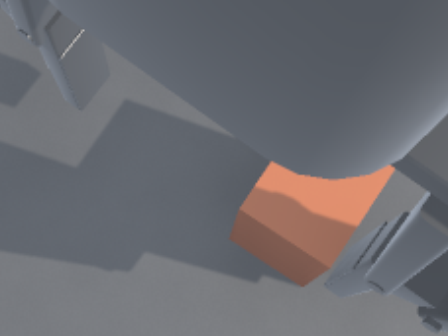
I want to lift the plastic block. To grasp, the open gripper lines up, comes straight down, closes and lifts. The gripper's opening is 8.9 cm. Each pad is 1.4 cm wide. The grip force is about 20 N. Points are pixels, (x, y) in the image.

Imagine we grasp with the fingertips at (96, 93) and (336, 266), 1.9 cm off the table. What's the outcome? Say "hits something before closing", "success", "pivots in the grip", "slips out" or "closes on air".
success
